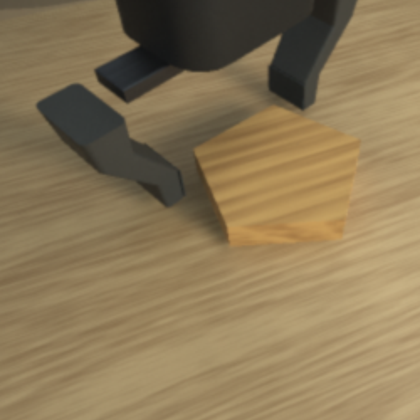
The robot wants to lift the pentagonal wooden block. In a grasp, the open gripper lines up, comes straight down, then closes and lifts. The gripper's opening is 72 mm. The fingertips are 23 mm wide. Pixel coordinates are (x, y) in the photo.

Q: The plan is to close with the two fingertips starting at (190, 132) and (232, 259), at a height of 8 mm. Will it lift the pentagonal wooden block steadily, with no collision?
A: Yes.
